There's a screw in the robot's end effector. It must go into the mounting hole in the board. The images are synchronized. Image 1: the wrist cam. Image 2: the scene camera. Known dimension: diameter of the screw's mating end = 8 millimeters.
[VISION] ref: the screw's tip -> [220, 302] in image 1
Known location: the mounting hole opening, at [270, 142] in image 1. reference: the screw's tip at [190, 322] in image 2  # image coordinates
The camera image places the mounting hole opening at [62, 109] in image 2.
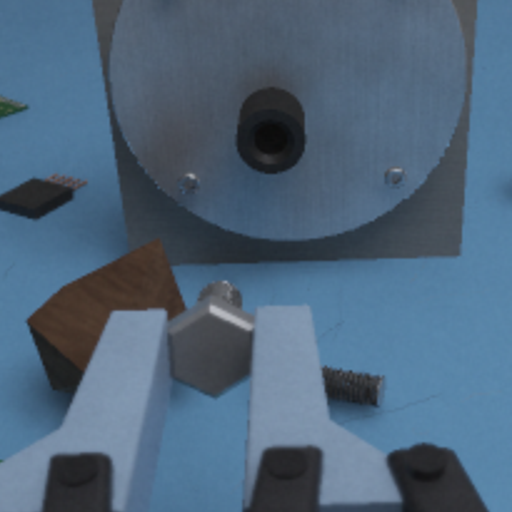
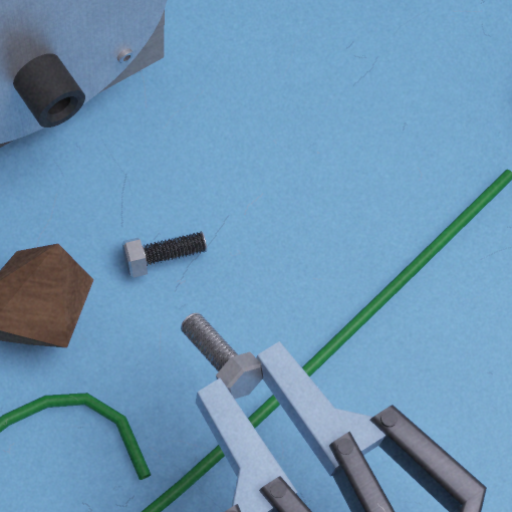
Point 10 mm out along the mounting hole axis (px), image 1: [269, 157]
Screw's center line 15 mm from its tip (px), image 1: [216, 327]
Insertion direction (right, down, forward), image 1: [-0.02, -0.51, 0.86]
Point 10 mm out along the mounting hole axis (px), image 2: [77, 131]
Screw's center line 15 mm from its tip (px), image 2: [219, 354]
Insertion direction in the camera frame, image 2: [-0.53, -0.77, 0.34]
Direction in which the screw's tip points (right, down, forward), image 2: [-0.55, -0.60, 0.59]
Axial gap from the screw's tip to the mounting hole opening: 87.0 mm
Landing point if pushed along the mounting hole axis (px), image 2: [43, 108]
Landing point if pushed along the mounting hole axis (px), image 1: [243, 119]

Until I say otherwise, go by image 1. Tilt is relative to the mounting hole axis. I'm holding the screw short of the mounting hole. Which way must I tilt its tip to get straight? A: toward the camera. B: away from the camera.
A

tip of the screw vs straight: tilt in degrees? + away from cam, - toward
+18°

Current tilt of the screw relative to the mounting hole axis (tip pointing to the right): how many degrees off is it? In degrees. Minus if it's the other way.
0

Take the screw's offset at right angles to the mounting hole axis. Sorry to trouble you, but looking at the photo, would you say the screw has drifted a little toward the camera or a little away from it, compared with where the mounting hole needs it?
toward

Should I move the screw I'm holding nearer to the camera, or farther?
I should move it farther.

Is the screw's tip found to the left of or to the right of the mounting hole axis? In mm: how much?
Left, 7.4 mm

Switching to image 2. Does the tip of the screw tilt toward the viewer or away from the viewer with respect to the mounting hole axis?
Away

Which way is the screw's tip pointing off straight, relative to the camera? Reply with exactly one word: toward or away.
away
